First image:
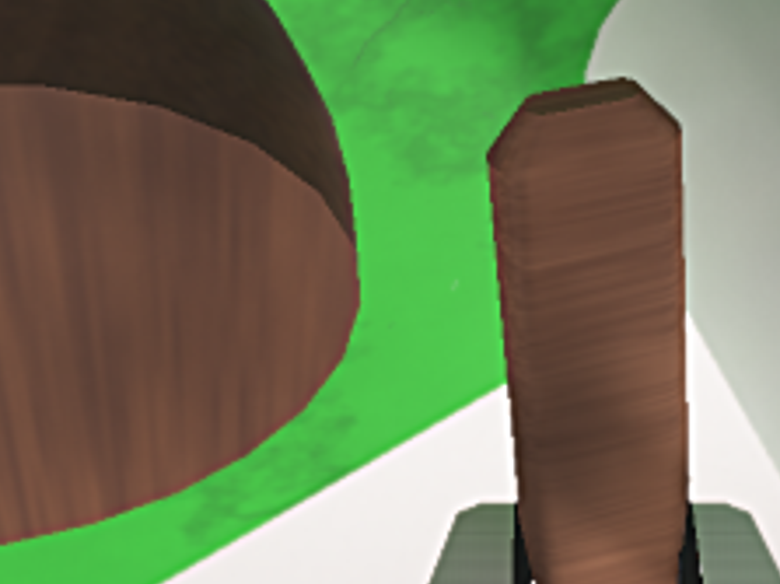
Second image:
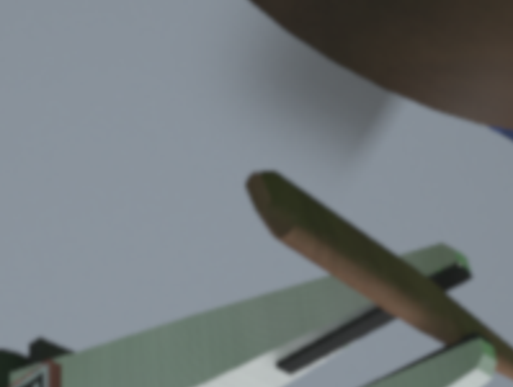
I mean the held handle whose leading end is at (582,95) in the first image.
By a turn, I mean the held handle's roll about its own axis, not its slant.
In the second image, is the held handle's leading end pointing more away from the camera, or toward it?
Toward
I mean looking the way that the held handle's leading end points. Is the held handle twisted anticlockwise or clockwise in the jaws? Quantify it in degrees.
15° clockwise
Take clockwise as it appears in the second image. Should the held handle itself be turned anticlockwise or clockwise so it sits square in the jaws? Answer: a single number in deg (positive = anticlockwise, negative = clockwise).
-15
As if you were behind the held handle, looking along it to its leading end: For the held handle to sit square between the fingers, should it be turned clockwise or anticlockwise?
Anticlockwise
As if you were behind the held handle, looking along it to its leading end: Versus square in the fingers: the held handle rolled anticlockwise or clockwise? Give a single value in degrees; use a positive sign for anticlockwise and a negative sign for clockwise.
-15
